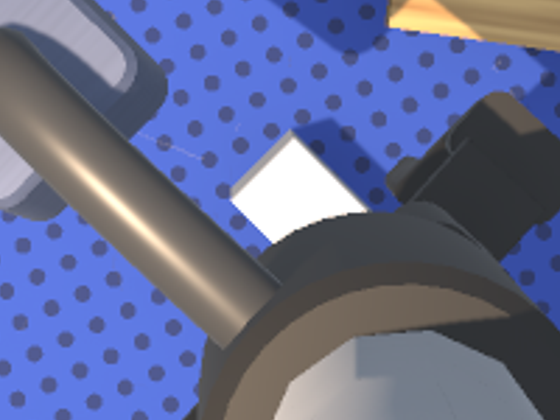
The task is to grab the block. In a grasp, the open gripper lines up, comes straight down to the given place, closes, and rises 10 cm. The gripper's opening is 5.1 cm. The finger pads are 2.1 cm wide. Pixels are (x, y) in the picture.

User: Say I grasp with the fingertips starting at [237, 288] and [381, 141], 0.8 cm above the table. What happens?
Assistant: It's held firmly, and lifts cleanly.
